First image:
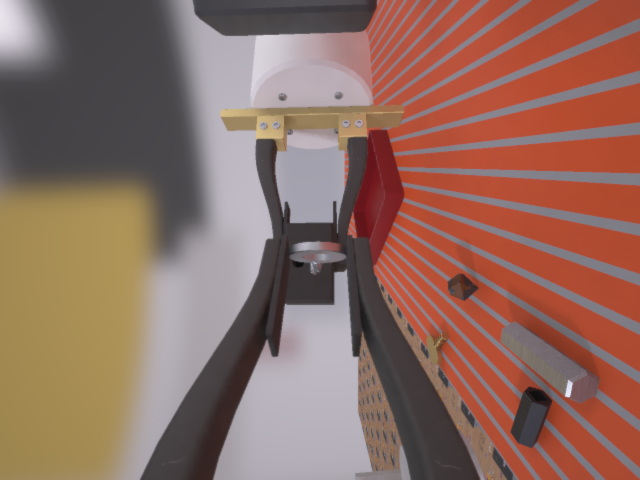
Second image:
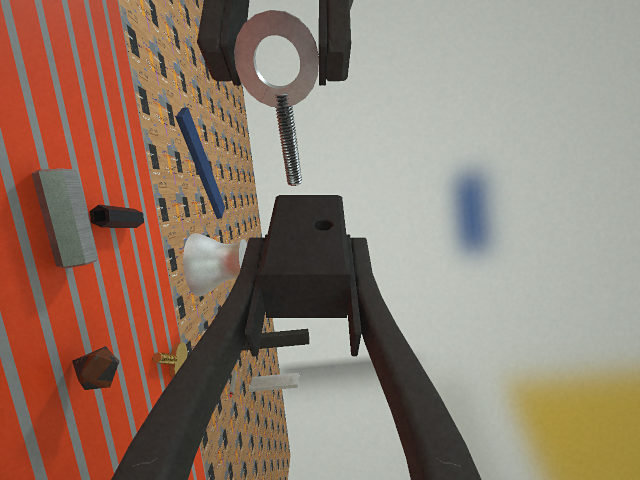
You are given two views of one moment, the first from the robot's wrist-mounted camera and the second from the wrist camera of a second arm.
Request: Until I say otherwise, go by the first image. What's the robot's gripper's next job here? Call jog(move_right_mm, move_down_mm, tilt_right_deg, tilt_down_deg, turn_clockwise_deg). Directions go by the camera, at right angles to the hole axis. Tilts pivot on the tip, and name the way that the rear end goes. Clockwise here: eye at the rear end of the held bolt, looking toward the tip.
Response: jog(-9.2, -6.2, -4, 0, 0)
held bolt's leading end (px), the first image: [315, 269]
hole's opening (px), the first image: [298, 261]
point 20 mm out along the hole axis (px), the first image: [294, 253]
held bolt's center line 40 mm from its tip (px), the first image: [318, 249]
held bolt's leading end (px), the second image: [294, 182]
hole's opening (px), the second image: [323, 224]
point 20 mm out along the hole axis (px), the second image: [323, 168]
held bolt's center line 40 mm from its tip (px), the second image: [273, 32]
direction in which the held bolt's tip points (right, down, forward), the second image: [0.07, 0.77, 0.63]
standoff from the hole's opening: 12 mm
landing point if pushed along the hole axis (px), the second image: [296, 214]
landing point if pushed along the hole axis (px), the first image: [316, 273]
